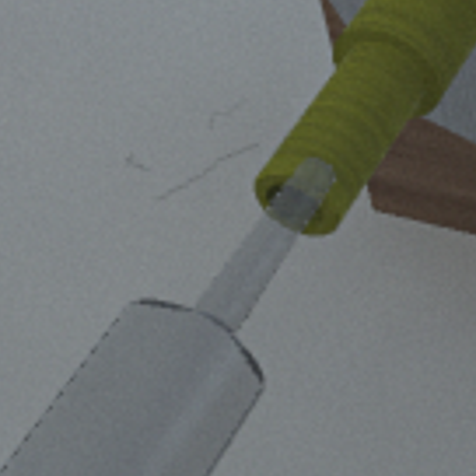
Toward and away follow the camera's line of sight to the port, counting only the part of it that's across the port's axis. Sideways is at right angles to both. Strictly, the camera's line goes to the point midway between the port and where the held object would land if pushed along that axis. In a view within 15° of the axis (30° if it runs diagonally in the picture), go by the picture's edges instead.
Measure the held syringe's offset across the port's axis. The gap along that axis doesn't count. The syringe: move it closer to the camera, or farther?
Farther
